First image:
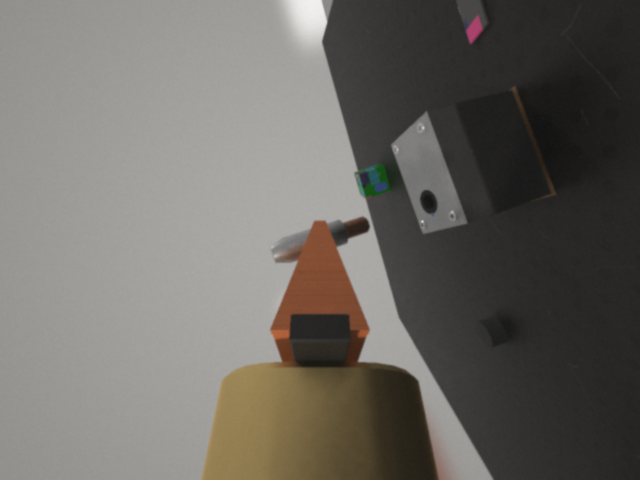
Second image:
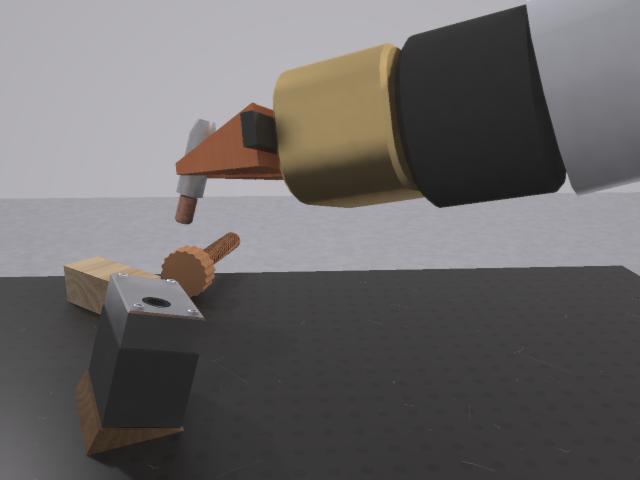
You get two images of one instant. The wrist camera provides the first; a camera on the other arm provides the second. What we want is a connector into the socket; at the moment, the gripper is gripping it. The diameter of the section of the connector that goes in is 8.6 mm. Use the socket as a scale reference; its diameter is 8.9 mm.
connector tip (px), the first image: [366, 223]
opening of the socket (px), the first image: [428, 202]
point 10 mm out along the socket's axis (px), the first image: [413, 207]
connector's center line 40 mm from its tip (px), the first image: [292, 248]
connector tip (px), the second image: [182, 222]
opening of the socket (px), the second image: [156, 302]
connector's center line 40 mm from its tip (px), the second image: [201, 141]
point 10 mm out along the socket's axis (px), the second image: [161, 282]
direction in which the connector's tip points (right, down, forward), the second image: [-0.26, 0.96, 0.14]
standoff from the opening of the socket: 41.2 mm
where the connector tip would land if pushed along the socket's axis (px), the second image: [164, 303]
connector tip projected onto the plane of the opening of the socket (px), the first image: [432, 201]
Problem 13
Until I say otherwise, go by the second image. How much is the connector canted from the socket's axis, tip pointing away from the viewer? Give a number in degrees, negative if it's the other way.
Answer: 0
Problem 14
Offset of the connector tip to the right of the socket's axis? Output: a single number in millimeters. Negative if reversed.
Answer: 3.6
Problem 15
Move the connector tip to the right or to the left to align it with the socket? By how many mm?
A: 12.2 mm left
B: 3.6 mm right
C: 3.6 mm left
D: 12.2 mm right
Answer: C
